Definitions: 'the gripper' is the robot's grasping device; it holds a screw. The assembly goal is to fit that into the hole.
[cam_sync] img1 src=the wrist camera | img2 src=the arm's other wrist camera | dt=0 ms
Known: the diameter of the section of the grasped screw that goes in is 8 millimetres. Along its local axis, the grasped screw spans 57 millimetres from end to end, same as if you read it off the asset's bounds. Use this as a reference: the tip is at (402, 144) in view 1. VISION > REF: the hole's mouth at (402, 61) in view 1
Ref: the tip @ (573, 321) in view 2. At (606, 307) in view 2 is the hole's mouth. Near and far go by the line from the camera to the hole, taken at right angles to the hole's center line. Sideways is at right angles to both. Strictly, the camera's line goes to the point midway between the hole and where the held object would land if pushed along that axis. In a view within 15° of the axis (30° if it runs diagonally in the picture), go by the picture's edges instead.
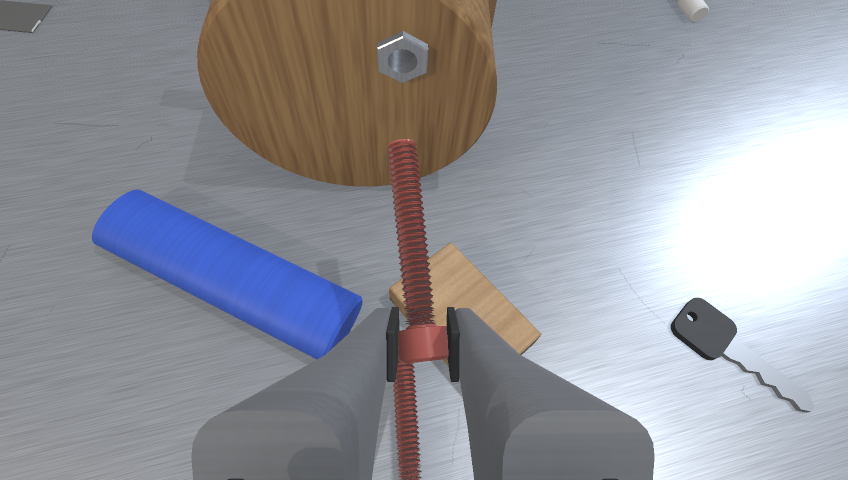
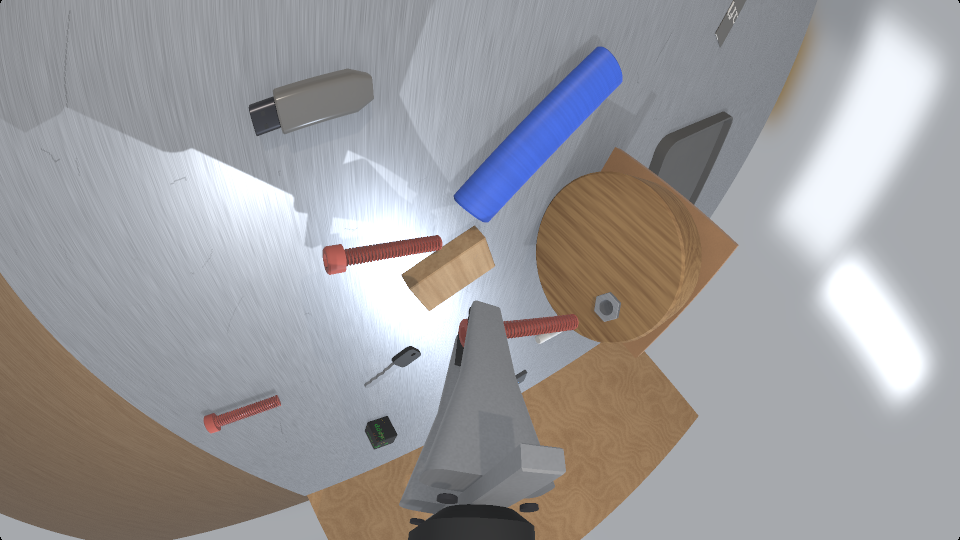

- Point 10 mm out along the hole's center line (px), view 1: (402, 85)
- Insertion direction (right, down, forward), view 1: [-0.01, -0.88, 0.48]
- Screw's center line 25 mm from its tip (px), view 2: (530, 327)
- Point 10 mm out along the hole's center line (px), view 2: (597, 311)
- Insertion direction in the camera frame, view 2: [0.76, -0.12, 0.64]
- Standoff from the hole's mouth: 32.7 mm
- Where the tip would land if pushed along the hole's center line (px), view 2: (605, 308)
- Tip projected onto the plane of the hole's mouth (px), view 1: (403, 61)

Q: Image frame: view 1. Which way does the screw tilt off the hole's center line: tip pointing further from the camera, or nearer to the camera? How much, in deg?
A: 15° nearer

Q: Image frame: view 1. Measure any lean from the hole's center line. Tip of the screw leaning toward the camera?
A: Yes

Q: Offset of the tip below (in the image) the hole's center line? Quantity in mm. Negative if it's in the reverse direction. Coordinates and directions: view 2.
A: 0.3

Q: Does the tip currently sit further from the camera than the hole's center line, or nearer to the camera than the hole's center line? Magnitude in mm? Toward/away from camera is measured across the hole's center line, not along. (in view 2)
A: 0.2 mm further
